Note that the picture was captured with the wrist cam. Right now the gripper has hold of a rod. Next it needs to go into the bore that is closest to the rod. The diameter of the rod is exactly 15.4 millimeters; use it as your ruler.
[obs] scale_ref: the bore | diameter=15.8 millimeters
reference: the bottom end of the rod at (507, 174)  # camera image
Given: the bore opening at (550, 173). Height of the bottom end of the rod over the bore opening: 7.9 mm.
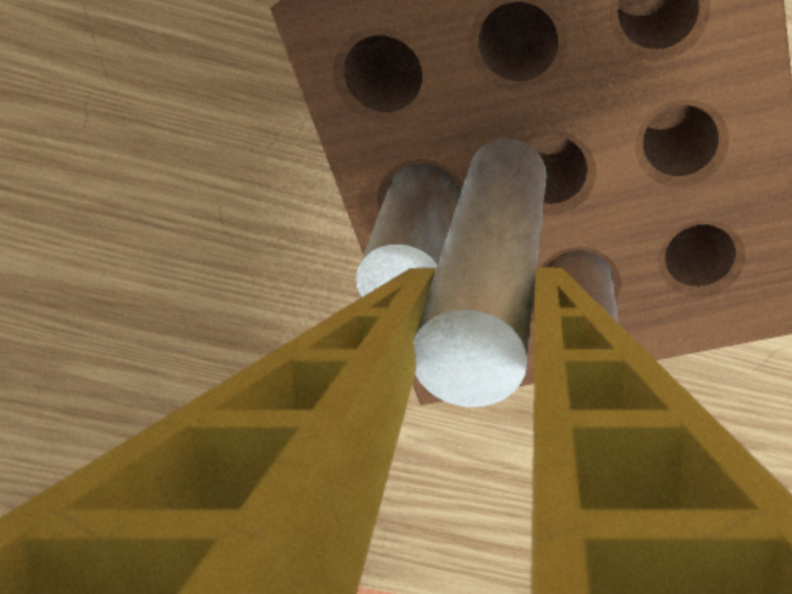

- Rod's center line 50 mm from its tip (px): (480, 302)
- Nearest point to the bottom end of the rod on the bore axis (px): (550, 188)
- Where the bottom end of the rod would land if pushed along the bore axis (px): (508, 159)
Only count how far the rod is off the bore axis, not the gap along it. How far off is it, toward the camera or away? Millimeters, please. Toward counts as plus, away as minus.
+2.8 mm
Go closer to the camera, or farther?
Farther.
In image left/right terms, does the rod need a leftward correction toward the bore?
No
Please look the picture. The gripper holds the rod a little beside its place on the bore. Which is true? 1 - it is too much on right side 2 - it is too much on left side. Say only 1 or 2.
2
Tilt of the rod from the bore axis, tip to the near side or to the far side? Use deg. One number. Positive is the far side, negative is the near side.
+1
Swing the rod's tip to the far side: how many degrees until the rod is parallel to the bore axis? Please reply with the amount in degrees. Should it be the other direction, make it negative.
-1
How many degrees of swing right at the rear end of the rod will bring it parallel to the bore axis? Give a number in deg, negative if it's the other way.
+3
